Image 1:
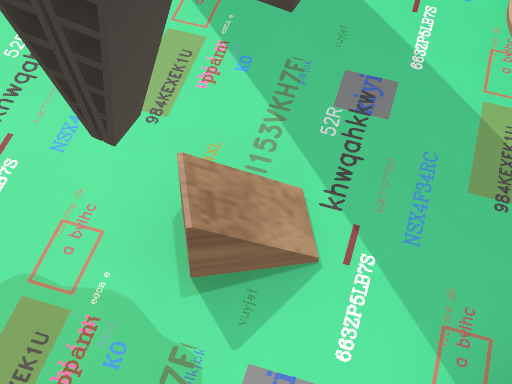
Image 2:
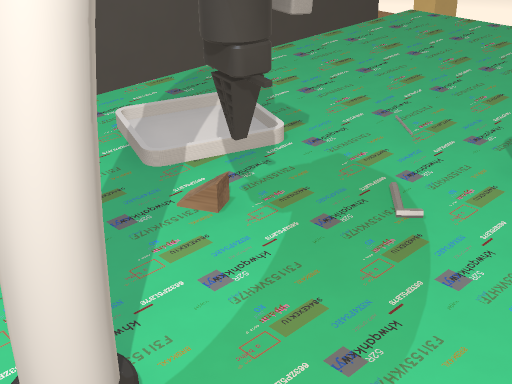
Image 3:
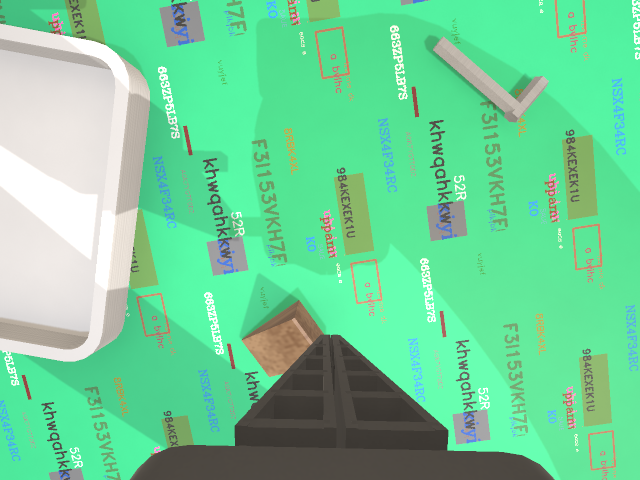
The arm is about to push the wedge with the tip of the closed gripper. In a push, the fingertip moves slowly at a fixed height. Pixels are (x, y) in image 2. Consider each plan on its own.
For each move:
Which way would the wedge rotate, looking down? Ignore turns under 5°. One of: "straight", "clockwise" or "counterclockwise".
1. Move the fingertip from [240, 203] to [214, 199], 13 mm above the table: clockwise
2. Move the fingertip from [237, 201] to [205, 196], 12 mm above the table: clockwise
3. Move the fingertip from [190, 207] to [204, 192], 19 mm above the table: straight
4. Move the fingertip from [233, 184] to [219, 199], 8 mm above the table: clockwise
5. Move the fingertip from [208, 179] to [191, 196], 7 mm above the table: counterclockwise
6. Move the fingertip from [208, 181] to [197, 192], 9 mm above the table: counterclockwise
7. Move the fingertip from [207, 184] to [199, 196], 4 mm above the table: counterclockwise
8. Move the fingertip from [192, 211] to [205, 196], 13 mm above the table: straight
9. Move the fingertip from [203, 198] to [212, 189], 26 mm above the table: counterclockwise
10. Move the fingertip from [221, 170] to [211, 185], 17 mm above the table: straight
